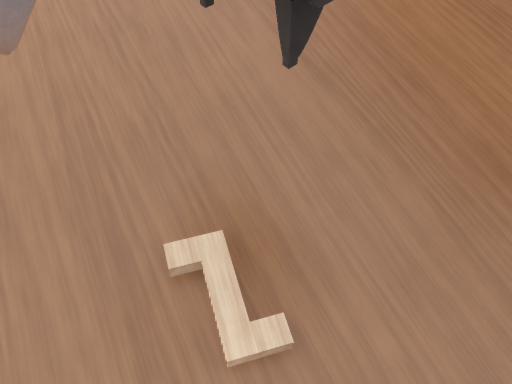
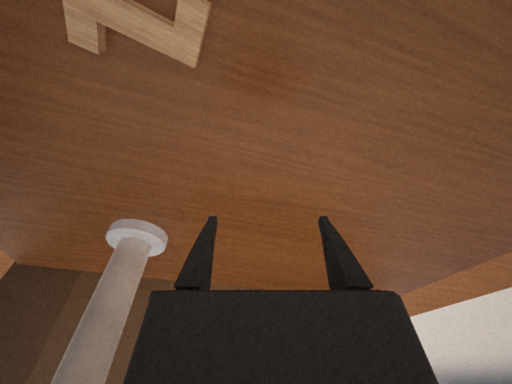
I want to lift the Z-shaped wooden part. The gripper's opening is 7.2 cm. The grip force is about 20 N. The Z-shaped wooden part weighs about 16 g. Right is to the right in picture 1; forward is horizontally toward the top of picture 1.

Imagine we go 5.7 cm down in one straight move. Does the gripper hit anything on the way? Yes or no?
No
